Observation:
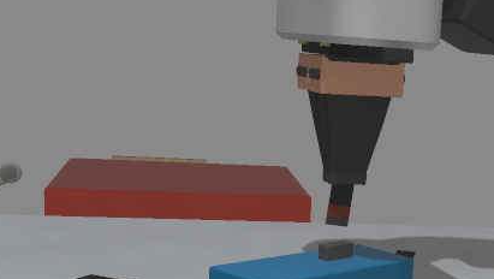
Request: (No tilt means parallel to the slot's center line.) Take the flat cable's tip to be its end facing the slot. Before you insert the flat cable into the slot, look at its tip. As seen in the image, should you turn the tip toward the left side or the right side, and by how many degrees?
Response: The right side, 6 degrees
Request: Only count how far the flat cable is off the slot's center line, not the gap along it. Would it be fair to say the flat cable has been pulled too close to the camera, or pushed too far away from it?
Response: pushed
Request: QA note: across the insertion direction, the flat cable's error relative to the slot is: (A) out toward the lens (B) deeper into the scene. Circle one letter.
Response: B
